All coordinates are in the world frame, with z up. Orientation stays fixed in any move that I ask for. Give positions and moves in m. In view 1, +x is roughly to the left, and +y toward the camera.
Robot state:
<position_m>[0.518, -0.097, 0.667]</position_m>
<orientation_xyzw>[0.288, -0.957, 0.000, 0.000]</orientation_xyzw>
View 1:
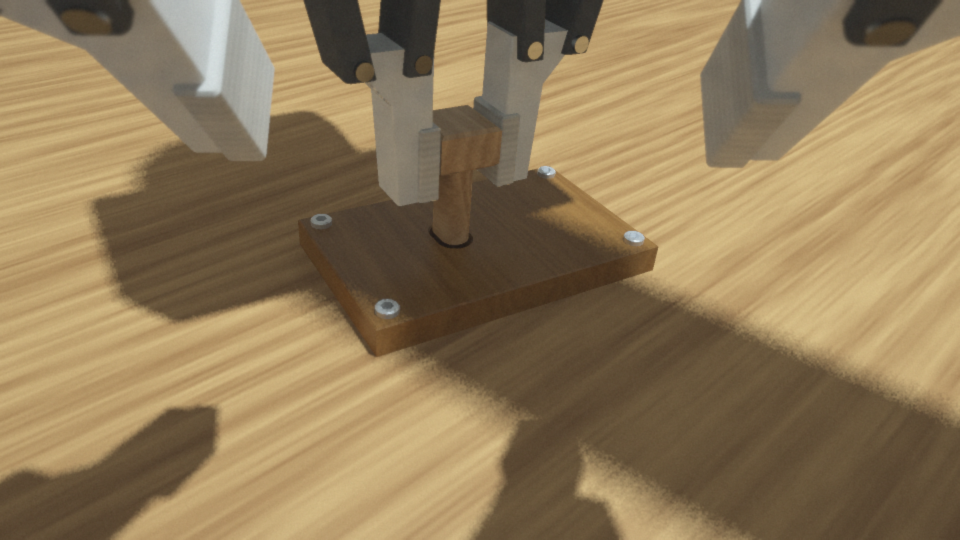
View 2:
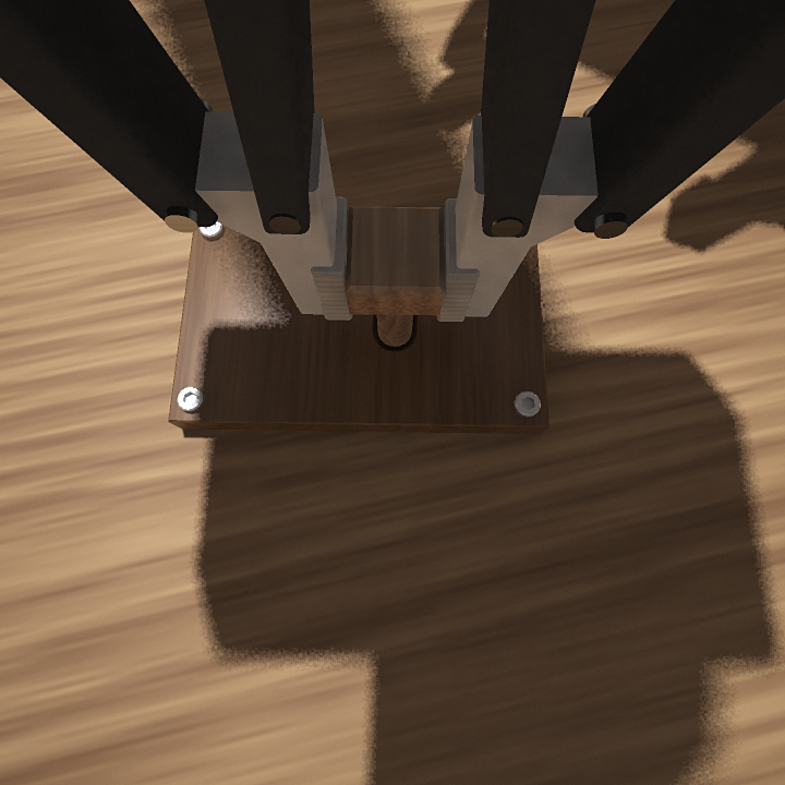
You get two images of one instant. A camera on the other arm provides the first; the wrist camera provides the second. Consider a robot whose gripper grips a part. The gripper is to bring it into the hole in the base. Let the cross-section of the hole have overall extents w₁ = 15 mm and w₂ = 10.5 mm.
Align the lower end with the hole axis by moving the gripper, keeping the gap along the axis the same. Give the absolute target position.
[0.518, -0.097, 0.667]
